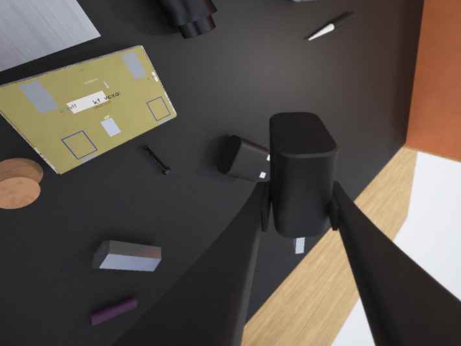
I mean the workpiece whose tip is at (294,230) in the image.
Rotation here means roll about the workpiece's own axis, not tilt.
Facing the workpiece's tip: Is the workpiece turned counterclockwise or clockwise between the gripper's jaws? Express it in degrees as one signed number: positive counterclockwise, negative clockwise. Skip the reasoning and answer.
-8.5
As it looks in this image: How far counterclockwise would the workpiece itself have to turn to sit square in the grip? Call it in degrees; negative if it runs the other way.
-8.5
